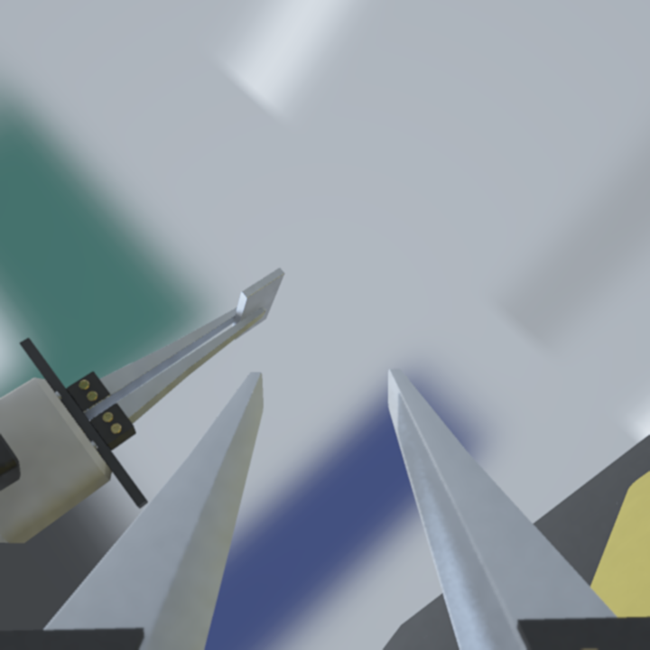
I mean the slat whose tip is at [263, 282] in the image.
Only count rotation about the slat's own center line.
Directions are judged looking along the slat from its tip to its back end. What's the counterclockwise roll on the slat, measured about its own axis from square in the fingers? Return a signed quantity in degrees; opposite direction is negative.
0
